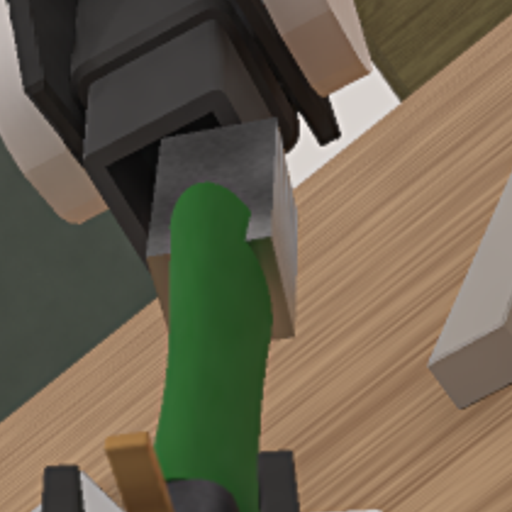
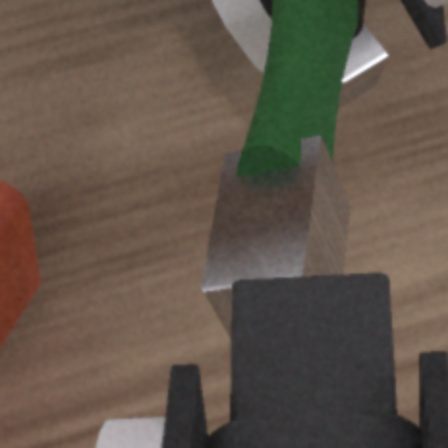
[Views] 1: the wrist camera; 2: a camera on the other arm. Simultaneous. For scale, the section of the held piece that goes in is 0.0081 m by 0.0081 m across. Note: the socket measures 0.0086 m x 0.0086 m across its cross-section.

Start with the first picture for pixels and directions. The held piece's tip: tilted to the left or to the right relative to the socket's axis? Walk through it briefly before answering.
Tip at [231, 174]
30 mm back along its center line: [209, 460]
If it were straight, that would be at [246, 416]
The difference has a component of 38.6 px to the left
At about 17.42 px/mm, that's 38.6 / 17.42 = 2.2 mm
Its rear end leans asin(2.2 / 30) = 4° that way, so its tip points to the right
=> right
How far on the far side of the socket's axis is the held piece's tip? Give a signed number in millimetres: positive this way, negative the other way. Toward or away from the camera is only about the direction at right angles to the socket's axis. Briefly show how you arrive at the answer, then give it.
The first picture: tip at [231, 174], socket at [187, 188]
The second picture: tip at [268, 317], socket at [313, 322]
Let g be the gap along the axis, d the offset away from the first picture's camera, and s the offset to the right in the first picture
s ≈ 3.1 mm
In the first picture it looks -0.8 mm out along the axis: 0.45 g + 0.89 d - 0.02 s = -0.8
In the second picture it looks 0.5 mm out along the axis: 0.81 g - 0.52 d - 0.27 s = 0.5
Solving: g = 0.8 mm, d = -1.3 mm
=> -1.3
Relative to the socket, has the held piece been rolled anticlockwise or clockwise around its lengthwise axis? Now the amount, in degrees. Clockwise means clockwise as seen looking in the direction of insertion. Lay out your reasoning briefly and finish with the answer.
Across its tip, its midline runs from [177, 184] to [284, 165]
Matched to the socket, that would run from [183, 195] to [280, 153]
So it's rolled about 15° clockwise
=> 15 deg clockwise
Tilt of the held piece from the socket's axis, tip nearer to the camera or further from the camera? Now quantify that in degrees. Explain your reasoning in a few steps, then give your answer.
If it were straight, the held piece would be seen about 27° from end-on
It's seen about 33° from end-on
Its rear end leans 33 - 27 = 6° further from the camera, so its tip points nearer to the camera
=> 6 deg nearer
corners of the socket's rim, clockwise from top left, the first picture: [104, 166], [212, 110], [268, 209], [163, 260]
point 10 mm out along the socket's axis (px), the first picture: [188, 257]
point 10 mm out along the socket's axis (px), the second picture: [311, 218]
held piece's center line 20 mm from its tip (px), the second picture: [296, 131]
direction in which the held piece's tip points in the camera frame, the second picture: [-0.11, 0.83, -0.54]
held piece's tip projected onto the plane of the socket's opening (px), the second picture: [269, 326]
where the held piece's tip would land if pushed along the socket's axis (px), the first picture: [230, 169]
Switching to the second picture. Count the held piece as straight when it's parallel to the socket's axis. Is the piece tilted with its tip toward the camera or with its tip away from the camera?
It's tilted 3° with its tip toward the camera.
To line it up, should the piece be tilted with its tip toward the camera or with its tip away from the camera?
Tilt it 3° with its tip away from the camera.
